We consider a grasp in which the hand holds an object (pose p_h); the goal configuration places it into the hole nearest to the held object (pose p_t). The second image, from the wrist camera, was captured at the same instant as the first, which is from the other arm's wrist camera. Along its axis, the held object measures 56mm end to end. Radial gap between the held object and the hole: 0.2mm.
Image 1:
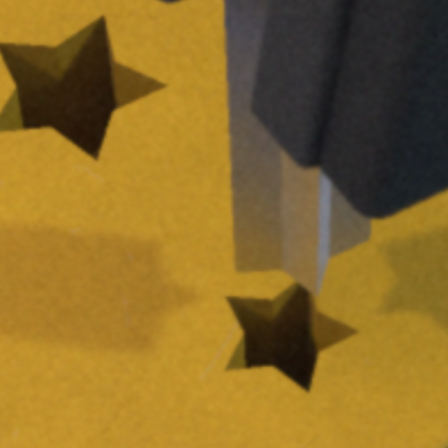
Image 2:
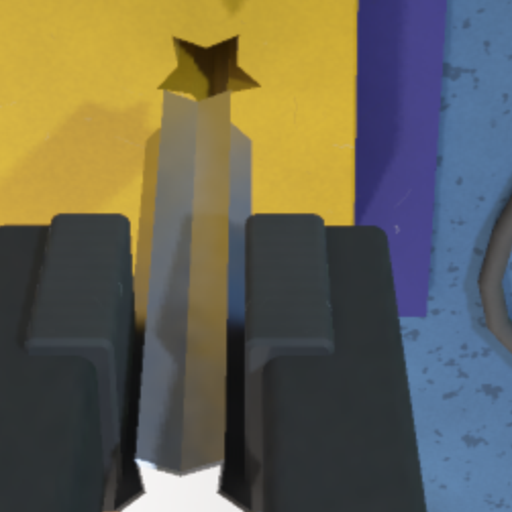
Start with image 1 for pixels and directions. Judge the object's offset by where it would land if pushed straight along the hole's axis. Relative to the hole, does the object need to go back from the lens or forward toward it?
Forward toward the lens, 2 mm.
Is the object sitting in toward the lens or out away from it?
out
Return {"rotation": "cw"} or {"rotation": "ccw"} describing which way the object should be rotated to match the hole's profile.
{"rotation": "ccw"}
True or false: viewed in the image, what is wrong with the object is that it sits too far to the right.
True
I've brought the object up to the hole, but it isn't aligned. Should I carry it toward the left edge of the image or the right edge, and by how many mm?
The left edge, 1 mm
